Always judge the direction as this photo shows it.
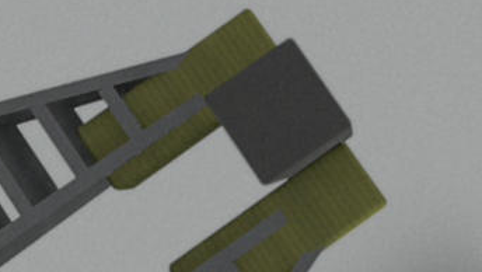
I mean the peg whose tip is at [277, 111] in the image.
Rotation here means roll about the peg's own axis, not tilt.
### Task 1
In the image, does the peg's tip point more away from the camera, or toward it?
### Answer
toward
